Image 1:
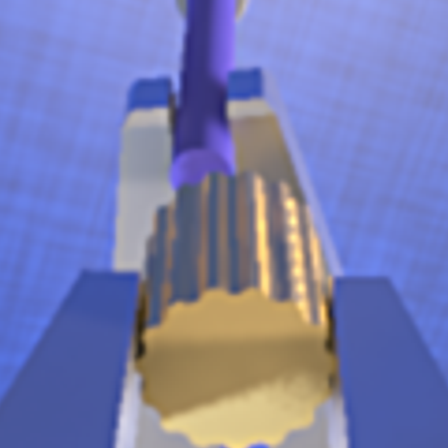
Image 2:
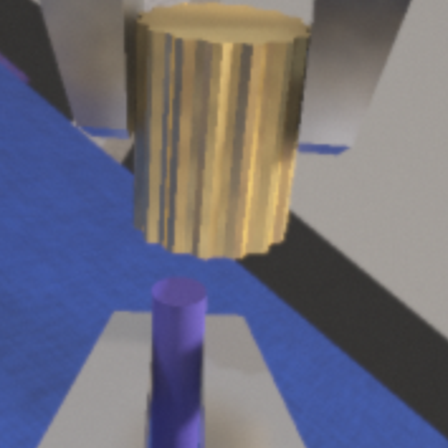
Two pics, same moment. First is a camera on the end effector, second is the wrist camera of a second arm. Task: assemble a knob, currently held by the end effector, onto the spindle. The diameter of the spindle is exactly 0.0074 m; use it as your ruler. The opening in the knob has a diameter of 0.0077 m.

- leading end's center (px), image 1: (233, 247)
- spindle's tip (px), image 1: (201, 177)
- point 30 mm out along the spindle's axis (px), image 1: (193, 329)
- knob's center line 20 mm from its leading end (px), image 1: (235, 353)
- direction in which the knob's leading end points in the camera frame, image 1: [-0.03, -0.56, 0.83]
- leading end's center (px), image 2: (209, 223)
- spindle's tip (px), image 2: (179, 291)
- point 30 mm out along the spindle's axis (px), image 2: (186, 61)
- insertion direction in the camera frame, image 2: [-0.03, 0.80, 0.60]
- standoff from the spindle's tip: 11.6 mm
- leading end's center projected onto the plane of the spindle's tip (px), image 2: (204, 302)
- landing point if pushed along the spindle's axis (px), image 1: (233, 194)
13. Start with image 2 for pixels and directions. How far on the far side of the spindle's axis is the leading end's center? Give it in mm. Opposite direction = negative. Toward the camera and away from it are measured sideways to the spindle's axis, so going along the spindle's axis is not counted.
-2.6
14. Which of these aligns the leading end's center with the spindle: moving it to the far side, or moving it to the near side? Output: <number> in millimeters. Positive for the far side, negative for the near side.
2.6
